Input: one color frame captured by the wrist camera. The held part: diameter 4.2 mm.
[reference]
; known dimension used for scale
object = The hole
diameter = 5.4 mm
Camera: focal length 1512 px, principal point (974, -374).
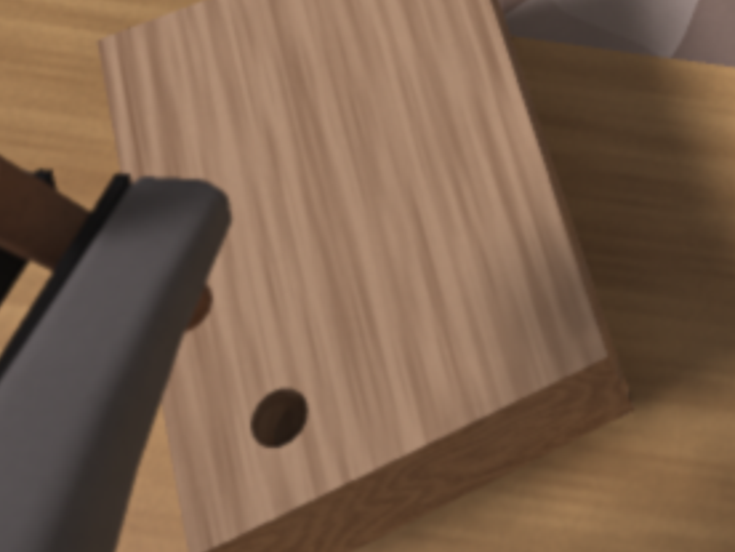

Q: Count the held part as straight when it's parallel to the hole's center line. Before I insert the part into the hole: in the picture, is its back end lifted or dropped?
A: Dropped
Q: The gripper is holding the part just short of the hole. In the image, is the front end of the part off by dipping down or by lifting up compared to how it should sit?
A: up
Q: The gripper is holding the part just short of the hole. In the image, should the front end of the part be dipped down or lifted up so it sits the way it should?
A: down
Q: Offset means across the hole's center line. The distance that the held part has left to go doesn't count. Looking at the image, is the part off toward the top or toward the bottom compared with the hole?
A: It's off toward the top of the image.
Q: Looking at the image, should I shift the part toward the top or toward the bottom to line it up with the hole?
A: Shift it toward the bottom of the image.
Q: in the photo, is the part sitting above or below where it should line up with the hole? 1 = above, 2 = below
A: 1
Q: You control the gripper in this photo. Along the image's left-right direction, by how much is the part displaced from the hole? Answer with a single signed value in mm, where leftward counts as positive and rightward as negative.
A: -1.3 mm
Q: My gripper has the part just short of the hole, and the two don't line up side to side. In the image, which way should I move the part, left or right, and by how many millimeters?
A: Left, 1.3 mm
